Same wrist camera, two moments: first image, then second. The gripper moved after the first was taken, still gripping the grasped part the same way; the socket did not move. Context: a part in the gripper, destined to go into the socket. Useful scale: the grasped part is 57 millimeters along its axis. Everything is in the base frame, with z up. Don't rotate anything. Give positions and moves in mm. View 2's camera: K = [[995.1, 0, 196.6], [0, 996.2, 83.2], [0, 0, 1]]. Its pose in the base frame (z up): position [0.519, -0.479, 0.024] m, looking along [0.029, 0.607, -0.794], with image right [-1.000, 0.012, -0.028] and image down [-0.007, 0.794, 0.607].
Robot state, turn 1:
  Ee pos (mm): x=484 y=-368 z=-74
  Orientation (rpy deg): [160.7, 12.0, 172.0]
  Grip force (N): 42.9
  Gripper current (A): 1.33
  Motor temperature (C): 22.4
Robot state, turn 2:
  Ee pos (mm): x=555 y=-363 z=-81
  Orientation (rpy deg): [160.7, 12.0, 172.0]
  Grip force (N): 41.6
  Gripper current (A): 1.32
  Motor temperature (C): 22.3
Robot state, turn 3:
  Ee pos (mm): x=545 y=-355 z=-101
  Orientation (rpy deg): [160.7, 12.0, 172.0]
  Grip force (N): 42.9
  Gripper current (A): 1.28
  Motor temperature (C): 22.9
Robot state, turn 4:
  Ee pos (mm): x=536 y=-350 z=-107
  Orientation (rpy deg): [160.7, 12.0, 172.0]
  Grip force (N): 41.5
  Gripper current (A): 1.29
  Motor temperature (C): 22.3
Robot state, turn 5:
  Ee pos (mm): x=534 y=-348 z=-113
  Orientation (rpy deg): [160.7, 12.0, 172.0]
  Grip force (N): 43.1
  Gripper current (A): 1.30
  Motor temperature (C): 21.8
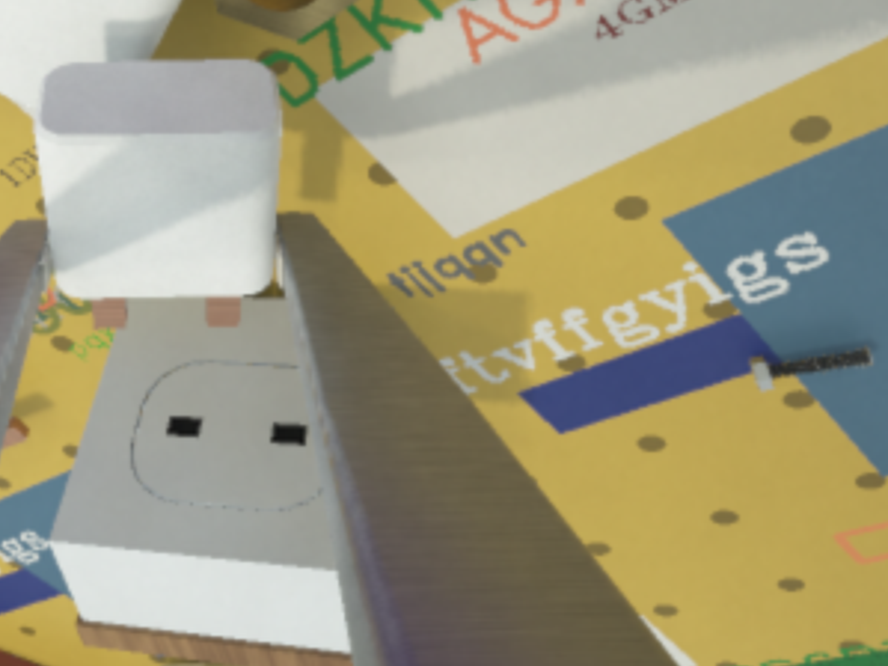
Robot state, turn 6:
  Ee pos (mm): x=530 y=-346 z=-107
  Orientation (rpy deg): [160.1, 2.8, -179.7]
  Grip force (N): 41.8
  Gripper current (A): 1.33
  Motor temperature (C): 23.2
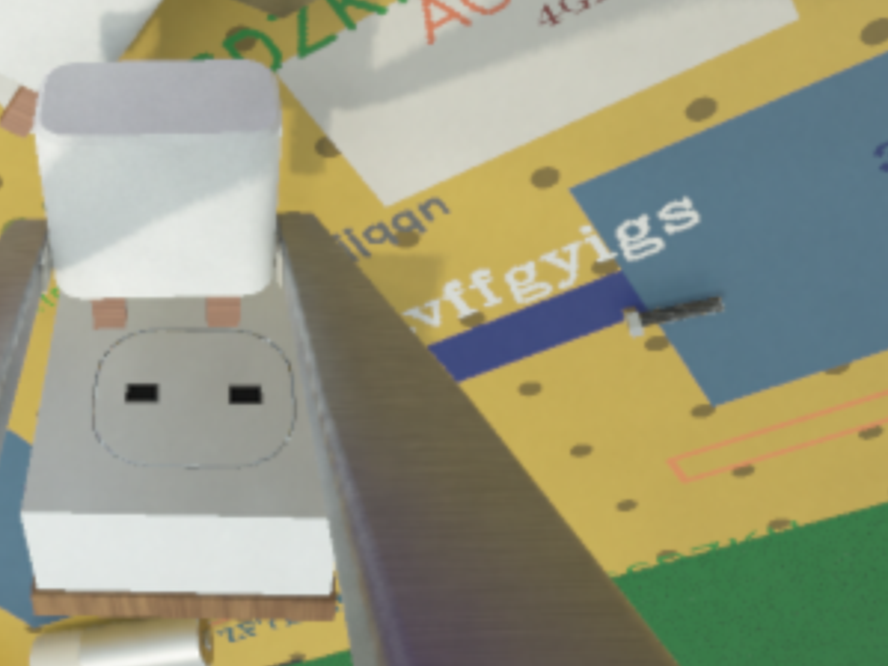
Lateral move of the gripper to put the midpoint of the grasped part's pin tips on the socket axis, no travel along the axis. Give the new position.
x=525 y=-346 z=-109
